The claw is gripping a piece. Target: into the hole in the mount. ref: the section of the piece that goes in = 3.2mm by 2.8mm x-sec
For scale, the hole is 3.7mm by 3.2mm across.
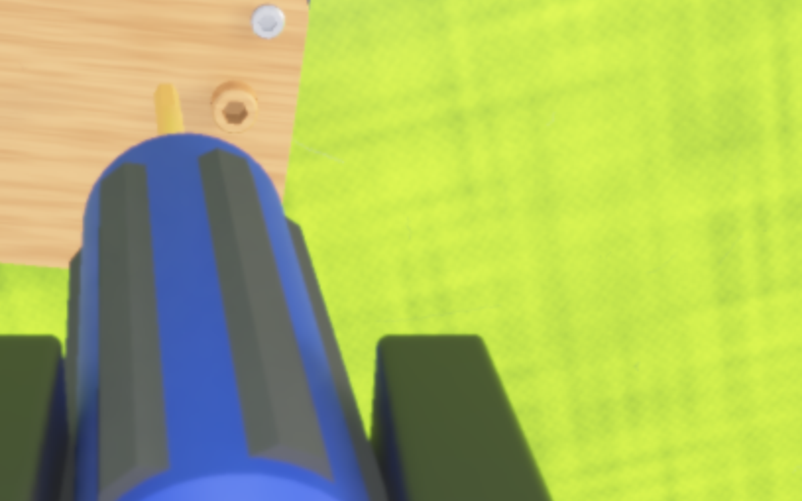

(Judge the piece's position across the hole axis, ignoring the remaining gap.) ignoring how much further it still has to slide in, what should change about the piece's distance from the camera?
make it farther
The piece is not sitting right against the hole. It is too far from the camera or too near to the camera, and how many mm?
Too near to the camera, by 4.2 mm.
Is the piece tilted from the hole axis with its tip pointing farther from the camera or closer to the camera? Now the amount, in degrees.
farther, 3.0 deg
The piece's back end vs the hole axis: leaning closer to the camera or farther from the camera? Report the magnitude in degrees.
closer, 3.0 deg
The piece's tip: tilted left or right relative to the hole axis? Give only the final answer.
left
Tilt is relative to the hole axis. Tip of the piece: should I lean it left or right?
Right.
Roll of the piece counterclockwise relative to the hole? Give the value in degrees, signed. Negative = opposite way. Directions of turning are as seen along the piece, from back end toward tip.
6.2
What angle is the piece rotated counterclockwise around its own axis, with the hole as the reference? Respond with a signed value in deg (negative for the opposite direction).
6.2
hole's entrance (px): [235, 112]
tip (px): [165, 93]
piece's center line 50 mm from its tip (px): [184, 239]
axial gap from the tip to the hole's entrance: 3.0 mm
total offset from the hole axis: 10.1 mm
